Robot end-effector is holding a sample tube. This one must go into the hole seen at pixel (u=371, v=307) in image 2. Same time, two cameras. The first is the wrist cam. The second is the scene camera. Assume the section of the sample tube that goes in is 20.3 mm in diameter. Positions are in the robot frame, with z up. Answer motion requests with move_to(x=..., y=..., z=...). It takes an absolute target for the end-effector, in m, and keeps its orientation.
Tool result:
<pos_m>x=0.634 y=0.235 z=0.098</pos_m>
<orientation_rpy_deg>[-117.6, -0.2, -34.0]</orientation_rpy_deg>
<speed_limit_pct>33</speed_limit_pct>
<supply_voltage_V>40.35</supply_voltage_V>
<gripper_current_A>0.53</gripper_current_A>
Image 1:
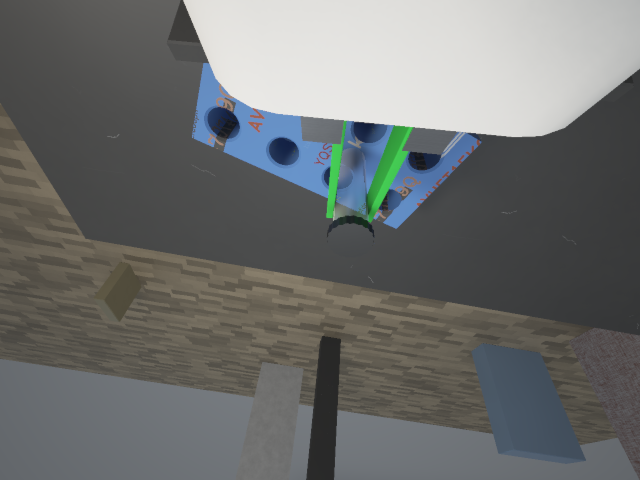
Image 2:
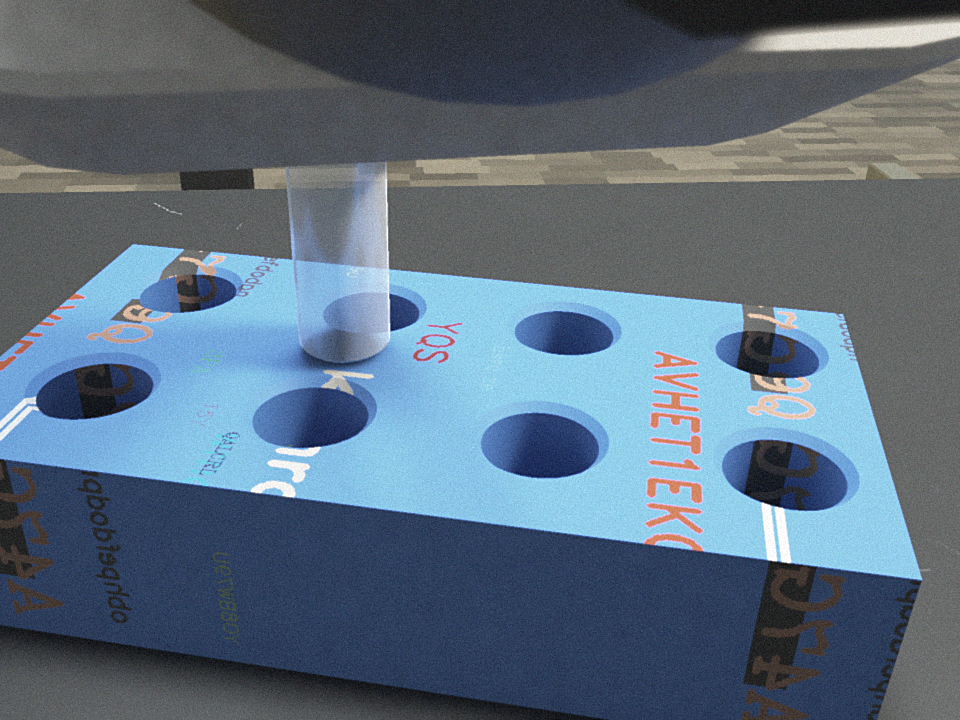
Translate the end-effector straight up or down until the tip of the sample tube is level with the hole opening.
move_to(x=0.634, y=0.235, z=0.096)
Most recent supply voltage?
40.35 V
